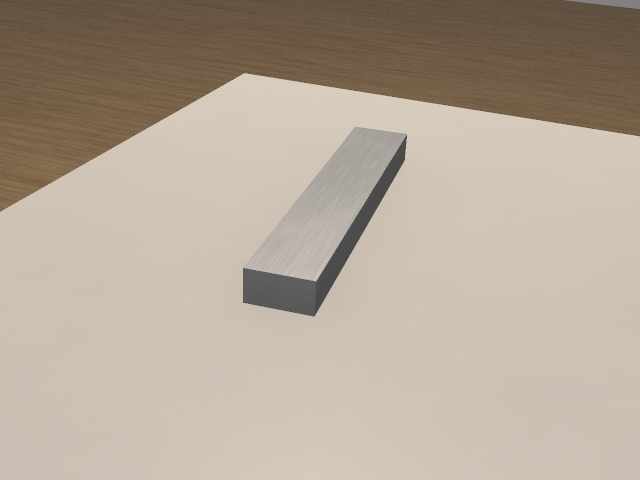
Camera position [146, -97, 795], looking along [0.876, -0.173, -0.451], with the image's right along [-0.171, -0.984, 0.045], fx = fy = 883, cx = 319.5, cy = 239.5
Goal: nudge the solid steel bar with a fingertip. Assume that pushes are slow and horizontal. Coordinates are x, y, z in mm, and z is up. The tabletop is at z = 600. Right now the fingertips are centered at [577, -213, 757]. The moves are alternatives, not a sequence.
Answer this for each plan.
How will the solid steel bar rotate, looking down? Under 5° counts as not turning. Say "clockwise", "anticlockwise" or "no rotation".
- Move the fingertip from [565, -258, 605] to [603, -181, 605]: anticlockwise
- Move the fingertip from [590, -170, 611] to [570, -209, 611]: clockwise
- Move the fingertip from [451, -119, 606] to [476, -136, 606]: no rotation
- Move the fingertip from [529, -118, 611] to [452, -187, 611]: anticlockwise
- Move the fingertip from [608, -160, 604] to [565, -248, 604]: clockwise
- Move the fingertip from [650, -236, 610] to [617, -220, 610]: no rotation
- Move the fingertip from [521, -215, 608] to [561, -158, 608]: clockwise
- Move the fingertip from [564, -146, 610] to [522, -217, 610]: anticlockwise
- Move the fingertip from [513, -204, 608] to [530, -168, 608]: clockwise
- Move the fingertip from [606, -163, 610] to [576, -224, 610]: clockwise
